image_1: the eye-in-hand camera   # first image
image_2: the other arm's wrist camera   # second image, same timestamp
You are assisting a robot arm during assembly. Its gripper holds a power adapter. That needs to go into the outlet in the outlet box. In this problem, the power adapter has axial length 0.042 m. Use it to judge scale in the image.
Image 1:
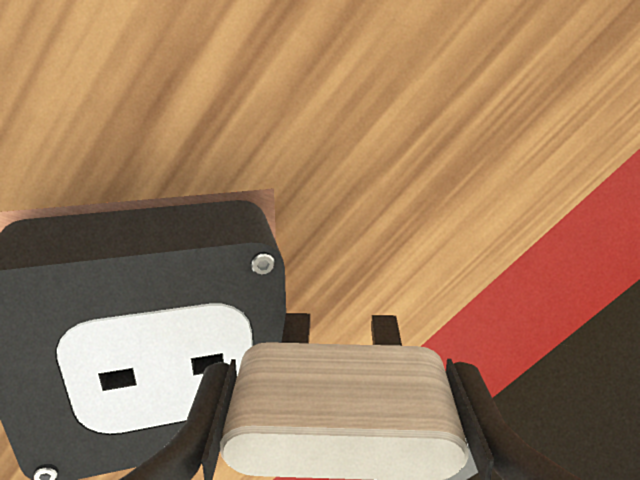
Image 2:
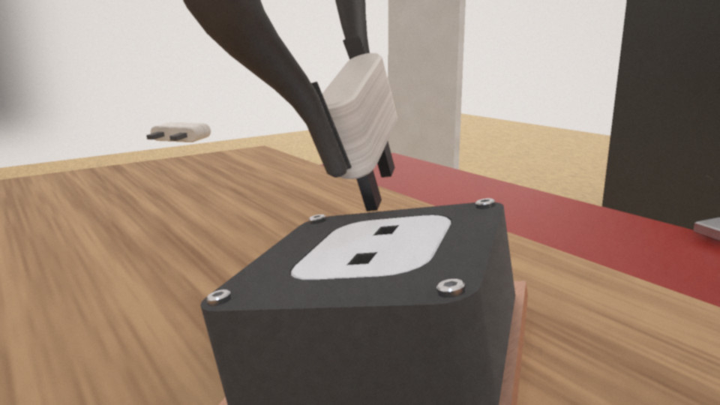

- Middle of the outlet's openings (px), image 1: [163, 371]
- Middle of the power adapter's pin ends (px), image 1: [340, 319]
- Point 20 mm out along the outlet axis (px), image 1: [161, 433]
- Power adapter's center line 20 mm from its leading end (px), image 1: [341, 373]
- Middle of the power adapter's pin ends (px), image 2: [381, 189]
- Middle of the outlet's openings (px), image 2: [375, 243]
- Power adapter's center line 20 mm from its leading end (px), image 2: [367, 138]
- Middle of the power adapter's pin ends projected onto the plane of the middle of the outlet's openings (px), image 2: [383, 200]
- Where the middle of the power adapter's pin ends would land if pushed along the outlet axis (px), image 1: [336, 310]
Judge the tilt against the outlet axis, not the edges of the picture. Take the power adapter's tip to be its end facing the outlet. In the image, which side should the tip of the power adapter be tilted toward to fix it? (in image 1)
Left
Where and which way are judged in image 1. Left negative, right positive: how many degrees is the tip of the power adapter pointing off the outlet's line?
16.5°
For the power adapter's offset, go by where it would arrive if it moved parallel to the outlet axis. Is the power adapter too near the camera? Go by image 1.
Yes
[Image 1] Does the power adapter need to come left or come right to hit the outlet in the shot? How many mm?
Left, 46.5 mm
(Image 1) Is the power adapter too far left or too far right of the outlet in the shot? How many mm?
Right, 46.5 mm
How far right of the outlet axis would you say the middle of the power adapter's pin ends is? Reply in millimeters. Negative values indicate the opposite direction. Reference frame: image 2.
5.0
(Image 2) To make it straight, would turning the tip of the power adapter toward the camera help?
Yes
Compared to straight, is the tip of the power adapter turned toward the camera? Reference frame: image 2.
No
